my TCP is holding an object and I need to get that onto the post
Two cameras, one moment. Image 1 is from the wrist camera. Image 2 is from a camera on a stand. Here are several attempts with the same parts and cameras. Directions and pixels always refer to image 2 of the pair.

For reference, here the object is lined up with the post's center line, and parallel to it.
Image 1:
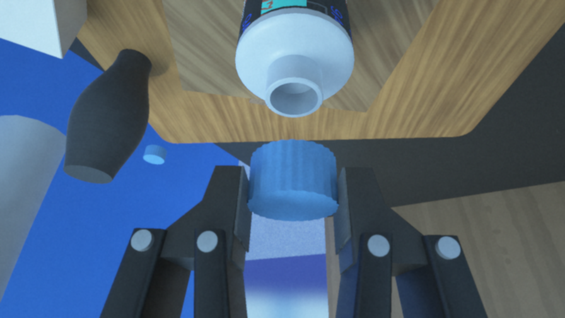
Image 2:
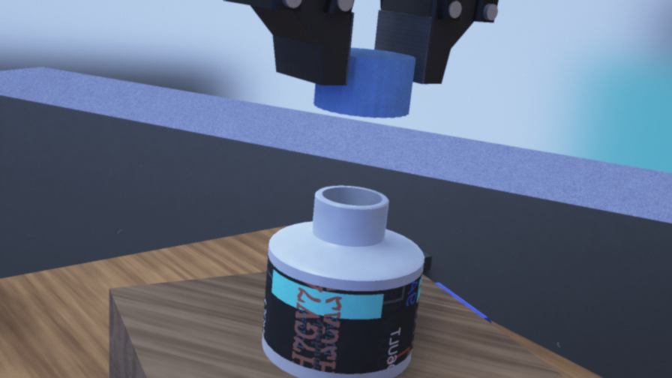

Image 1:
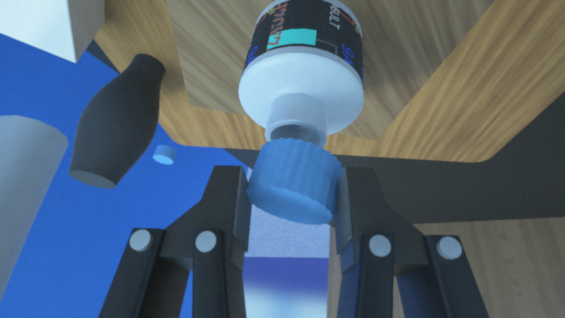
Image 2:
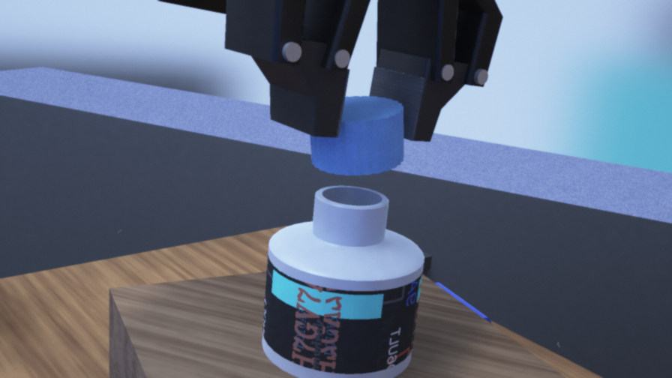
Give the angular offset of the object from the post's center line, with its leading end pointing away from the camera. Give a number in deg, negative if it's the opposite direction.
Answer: +6

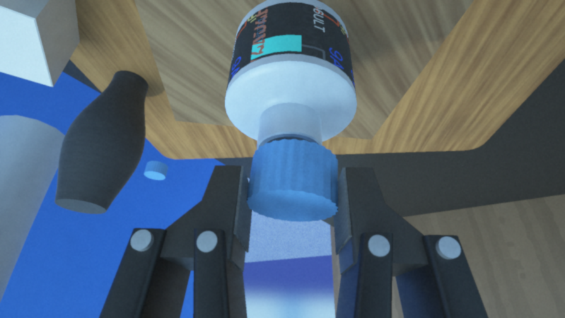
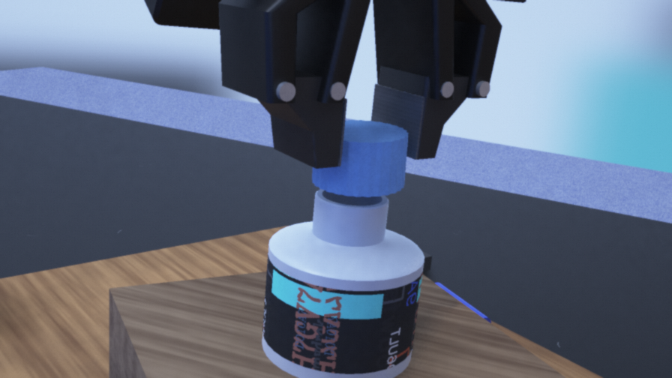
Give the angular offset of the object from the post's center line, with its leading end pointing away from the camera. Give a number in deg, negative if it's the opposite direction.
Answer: +2

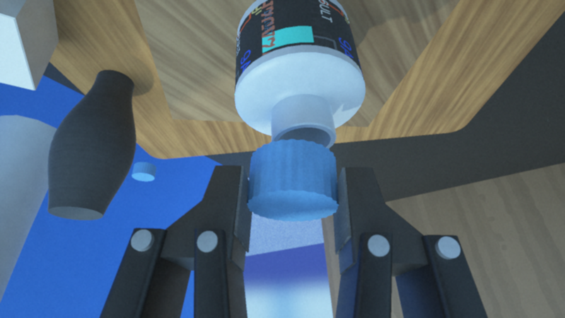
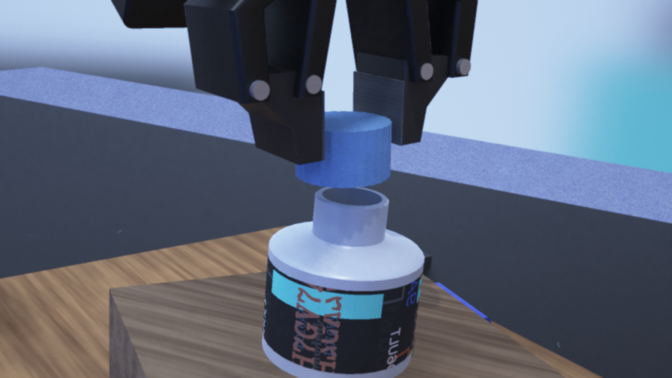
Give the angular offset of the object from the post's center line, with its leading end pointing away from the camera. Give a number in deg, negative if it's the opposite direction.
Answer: +2
